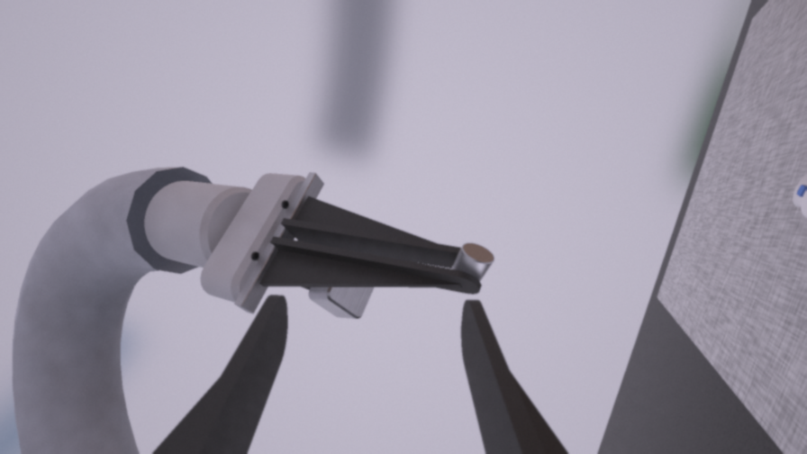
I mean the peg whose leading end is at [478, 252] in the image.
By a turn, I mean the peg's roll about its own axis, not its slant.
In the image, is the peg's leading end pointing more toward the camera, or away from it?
Toward
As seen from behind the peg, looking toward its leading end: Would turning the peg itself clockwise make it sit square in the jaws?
Yes
